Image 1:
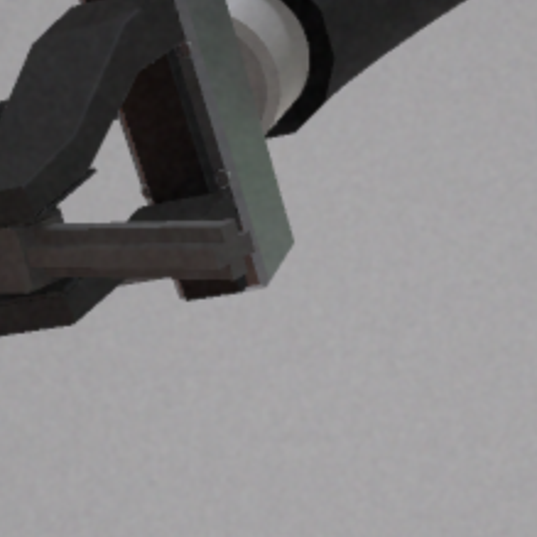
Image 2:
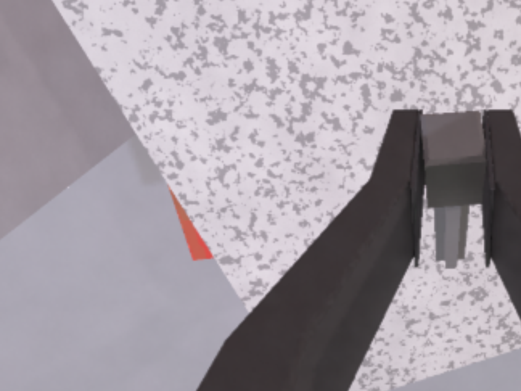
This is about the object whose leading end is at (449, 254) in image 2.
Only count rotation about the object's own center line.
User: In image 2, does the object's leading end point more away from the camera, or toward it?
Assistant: away

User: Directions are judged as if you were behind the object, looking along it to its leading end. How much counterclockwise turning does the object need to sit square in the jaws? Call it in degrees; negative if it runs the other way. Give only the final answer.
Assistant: -6

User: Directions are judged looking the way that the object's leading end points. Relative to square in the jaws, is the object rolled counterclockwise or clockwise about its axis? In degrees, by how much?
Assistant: counterclockwise, 6°
